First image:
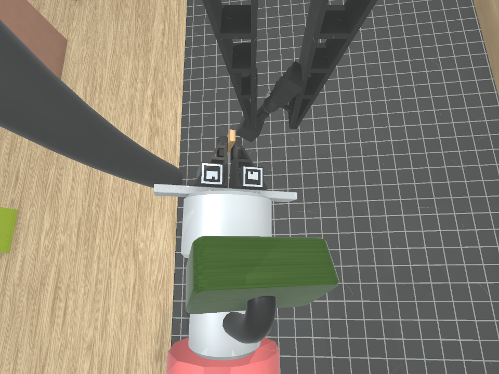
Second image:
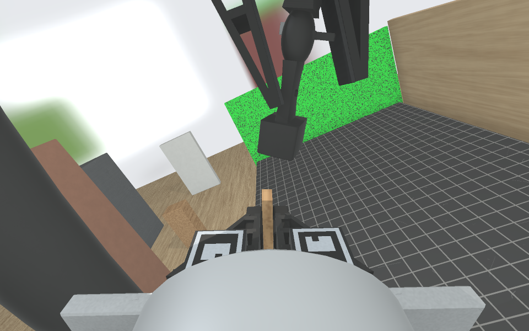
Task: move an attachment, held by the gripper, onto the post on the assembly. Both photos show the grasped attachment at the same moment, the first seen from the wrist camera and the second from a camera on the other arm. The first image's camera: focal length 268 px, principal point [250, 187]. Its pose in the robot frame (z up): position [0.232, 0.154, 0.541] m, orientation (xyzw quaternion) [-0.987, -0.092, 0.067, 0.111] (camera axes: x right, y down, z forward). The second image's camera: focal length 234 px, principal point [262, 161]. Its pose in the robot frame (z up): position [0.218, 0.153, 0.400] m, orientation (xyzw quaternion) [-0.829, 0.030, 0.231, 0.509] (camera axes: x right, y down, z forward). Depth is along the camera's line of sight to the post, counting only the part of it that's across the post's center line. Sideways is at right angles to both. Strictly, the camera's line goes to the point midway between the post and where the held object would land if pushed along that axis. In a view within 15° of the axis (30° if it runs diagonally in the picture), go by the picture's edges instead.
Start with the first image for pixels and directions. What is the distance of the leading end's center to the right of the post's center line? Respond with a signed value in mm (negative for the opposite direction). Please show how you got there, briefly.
Leading end at [247, 128], post at [232, 135]
Gap along the axis ≈ 22.1 mm
Pushed straight on, it lands at [239, 141]
Its miss has a component of 9.0 px to the right
Scale that way ≈ 1.29 px/mm
Offset = 9.0 / 1.29 = 7.0 mm
Answer: 7.0
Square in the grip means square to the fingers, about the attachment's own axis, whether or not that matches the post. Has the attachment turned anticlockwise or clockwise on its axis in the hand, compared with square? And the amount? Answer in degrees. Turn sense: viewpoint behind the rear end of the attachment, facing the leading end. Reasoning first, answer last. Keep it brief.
Across its leading end, its midline runs from [239, 123] to [255, 132]
Square in the fingers, that would run from [238, 126] to [255, 129]
So it's rolled about 19° clockwise
Answer: 19° clockwise
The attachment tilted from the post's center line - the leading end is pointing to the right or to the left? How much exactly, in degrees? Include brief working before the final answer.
Leading end at [247, 128]
50 mm back along its center line: [284, 89]
If it were straight, that would be at [272, 85]
The difference has a component of 12.7 px to the right
At about 1.87 px/mm, that's 12.7 / 1.87 = 6.8 mm
Its rear end leans asin(6.8 / 50) = 8° that way, so its leading end points to the left
Answer: 8° left
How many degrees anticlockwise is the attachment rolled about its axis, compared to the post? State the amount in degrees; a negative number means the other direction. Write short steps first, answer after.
Across its leading end, its midline runs from [239, 123] to [255, 132]
Matched to the post, that would run from [238, 126] to [255, 129]
So it's rolled about 19° clockwise
Answer: -19
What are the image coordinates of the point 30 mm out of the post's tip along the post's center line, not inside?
[242, 116]
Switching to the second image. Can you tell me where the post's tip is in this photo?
[266, 194]
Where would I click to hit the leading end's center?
[280, 149]
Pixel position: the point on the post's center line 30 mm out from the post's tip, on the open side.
[265, 126]
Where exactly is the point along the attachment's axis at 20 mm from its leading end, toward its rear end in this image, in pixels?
[289, 95]
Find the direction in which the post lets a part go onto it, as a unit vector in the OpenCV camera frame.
[0.03, 0.92, 0.39]
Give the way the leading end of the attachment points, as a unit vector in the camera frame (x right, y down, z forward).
[-0.11, 0.91, 0.40]
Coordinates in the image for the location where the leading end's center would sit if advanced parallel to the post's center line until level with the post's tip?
[280, 199]
